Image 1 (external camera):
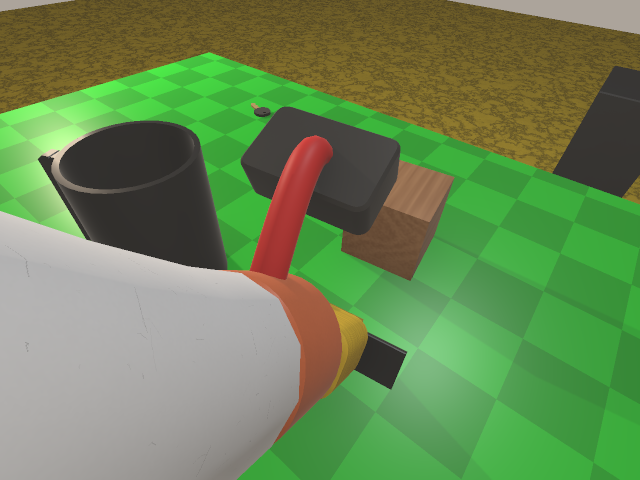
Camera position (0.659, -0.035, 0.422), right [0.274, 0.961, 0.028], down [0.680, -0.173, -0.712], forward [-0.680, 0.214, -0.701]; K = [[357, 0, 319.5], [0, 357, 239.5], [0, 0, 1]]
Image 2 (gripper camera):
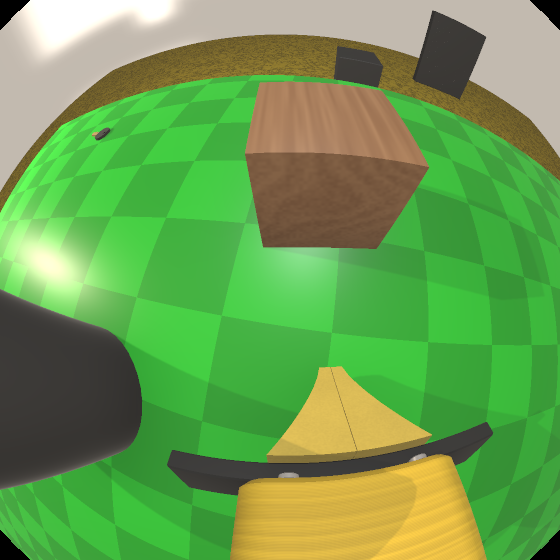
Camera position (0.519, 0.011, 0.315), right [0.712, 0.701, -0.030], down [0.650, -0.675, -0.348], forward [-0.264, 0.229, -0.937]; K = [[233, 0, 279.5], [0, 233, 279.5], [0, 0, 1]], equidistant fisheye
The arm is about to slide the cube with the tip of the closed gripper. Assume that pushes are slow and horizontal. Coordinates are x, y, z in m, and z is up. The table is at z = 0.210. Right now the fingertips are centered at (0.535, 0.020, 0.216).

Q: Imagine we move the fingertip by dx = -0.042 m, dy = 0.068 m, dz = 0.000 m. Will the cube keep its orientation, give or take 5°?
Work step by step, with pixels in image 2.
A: The push goes from (329, 372) to (351, 215).
In image 2, it goes mostly up.
The center of mass is at (324, 163). Projected to the push's height, it's at (319, 195).
The push's line passes right of the center of mass.
Pushing up, right of the center of mass, turns it counterclockwise.
Answer: No.
